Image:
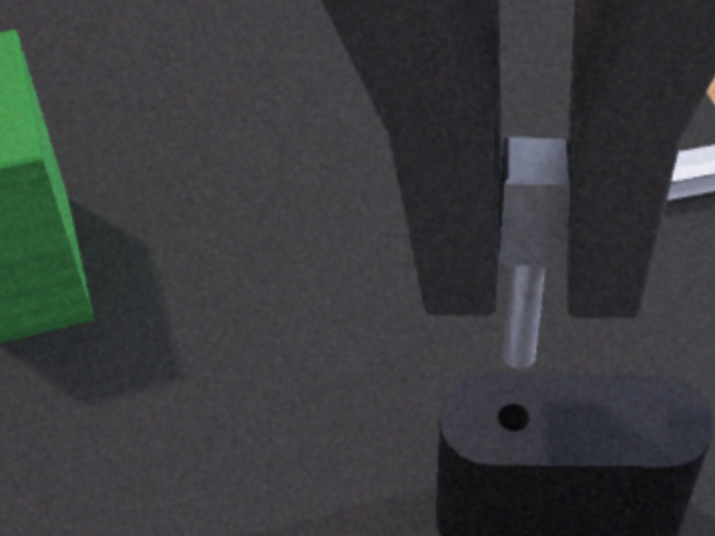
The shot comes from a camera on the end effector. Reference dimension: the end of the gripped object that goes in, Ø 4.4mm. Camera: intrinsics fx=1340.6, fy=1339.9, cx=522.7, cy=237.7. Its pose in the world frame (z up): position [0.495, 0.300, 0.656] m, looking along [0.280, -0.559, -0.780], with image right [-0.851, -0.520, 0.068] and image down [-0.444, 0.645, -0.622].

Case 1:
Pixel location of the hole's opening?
(513, 417)
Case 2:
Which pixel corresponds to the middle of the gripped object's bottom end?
(518, 358)
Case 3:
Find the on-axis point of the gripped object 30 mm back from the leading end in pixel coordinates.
(534, 198)
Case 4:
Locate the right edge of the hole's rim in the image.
(529, 419)
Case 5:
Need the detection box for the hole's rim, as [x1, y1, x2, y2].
[497, 403, 529, 431]
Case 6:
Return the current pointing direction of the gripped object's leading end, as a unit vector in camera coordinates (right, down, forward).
[-0.06, 0.68, 0.73]
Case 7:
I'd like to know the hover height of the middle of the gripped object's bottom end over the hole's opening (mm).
17 mm
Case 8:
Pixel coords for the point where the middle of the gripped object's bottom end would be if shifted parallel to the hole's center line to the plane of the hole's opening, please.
(511, 421)
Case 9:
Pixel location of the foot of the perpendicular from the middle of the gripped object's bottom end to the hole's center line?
(521, 353)
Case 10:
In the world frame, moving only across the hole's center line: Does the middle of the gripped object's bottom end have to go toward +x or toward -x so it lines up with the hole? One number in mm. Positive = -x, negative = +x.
0
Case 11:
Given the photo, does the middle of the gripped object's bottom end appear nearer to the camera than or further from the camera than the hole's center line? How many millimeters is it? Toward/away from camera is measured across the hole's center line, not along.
Nearer, 1 mm
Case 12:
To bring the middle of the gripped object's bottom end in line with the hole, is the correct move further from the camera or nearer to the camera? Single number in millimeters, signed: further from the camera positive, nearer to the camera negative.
1
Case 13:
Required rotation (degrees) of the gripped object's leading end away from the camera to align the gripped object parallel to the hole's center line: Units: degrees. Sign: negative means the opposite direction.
5
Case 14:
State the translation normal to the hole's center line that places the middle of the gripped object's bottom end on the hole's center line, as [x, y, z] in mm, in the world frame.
[0.1, -0.8, 0.0]
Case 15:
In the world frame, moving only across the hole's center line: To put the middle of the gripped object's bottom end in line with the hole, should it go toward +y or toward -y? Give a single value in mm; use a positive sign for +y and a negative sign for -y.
-1
